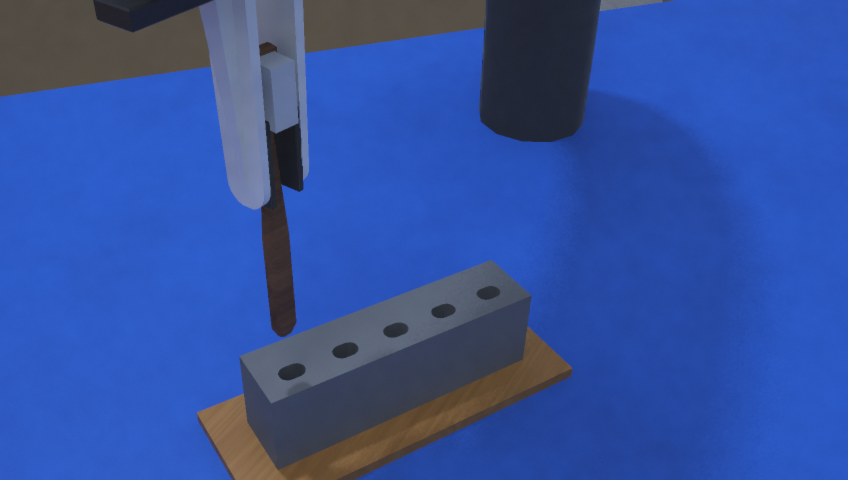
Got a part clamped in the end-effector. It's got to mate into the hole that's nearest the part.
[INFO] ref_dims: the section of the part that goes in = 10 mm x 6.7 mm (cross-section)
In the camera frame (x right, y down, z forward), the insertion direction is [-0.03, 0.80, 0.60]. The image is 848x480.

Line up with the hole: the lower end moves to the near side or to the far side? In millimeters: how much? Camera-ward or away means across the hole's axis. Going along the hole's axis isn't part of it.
Far side, 5 mm

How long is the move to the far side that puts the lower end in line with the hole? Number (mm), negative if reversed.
5

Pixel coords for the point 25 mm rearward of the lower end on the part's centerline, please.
(279, 280)

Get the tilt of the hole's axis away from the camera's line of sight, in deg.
46°

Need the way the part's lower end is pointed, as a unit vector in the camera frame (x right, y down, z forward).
[-0.02, 0.80, 0.60]

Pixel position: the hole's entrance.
(292, 371)

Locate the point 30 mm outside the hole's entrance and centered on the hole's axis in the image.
(287, 314)

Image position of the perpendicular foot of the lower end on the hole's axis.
(288, 322)

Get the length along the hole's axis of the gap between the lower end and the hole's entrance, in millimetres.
26 mm

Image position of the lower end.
(284, 332)

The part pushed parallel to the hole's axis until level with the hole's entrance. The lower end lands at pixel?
(288, 381)

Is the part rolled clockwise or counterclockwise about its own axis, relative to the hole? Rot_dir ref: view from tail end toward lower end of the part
Counterclockwise

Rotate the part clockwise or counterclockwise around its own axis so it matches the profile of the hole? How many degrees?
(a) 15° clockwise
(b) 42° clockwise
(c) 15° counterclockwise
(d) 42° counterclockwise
a

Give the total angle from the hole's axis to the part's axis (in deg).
1°
